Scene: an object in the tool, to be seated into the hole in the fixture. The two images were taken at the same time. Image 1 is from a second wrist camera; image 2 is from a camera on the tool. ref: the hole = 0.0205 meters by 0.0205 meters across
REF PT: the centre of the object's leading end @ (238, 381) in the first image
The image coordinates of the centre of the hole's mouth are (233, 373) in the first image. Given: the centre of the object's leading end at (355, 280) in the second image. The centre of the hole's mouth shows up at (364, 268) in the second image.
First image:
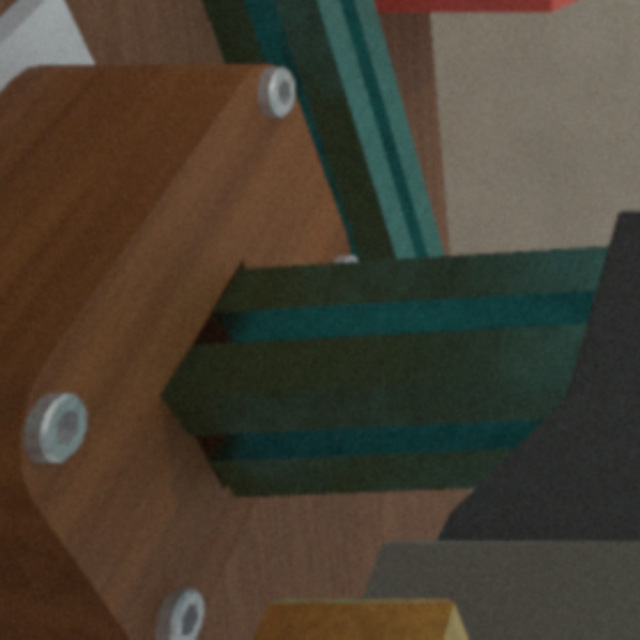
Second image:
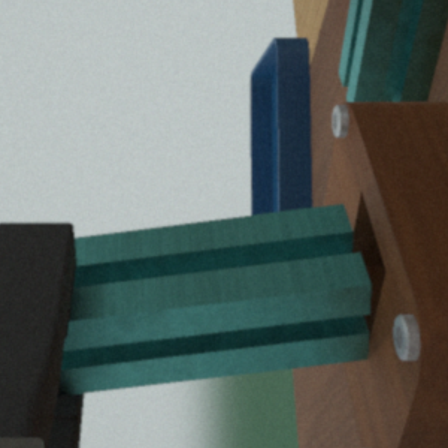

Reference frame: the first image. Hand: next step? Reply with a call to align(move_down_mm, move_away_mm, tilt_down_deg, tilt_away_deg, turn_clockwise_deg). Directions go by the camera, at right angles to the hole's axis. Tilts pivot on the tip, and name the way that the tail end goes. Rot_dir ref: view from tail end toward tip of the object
align(-1.0, 2.0, 3, 7, 0)
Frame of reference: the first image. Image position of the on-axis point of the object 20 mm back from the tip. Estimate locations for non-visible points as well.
(387, 373)
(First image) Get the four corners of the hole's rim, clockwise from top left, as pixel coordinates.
(242, 259), (287, 362), (223, 490), (167, 386)
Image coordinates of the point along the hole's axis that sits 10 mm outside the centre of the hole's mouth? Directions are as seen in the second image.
(310, 268)
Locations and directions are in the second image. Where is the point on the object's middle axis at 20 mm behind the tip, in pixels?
(247, 293)
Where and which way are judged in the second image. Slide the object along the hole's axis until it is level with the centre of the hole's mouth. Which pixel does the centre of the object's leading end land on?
(365, 280)
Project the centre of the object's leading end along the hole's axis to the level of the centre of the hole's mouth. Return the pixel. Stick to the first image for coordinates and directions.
(223, 381)
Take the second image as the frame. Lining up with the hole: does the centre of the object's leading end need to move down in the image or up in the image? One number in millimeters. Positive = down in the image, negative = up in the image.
-2.2
